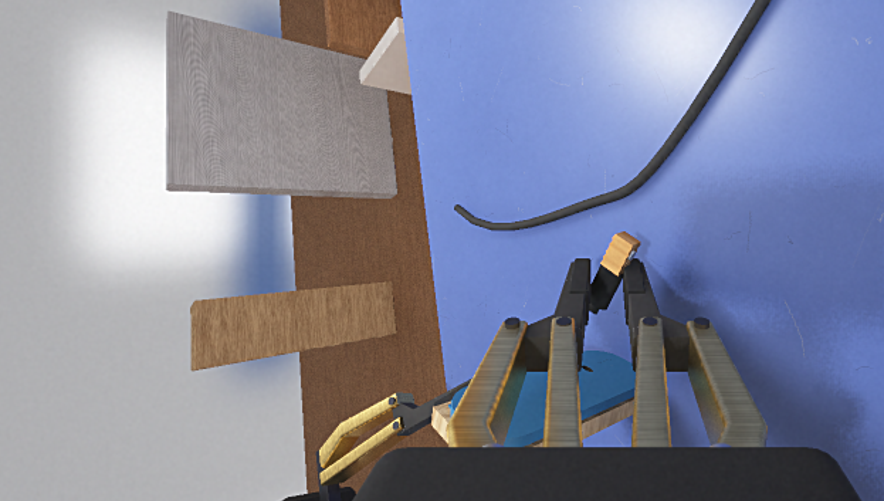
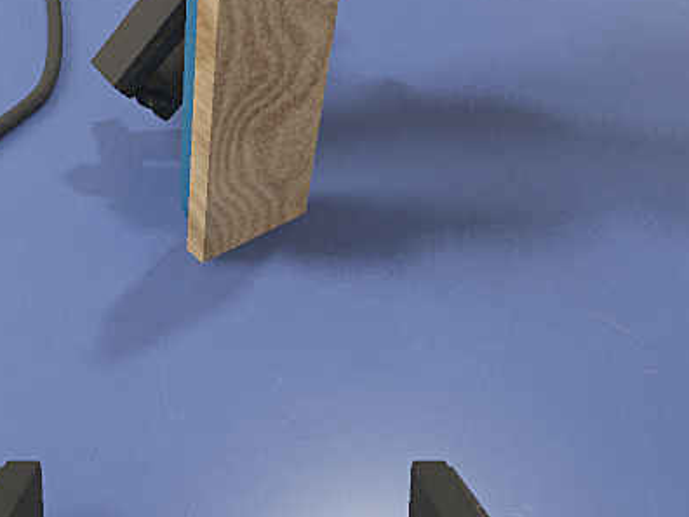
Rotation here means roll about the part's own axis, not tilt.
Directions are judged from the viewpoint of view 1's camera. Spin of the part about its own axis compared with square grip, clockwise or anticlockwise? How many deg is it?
clockwise, 32°
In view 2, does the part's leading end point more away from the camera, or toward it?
toward
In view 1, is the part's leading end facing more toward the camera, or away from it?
away
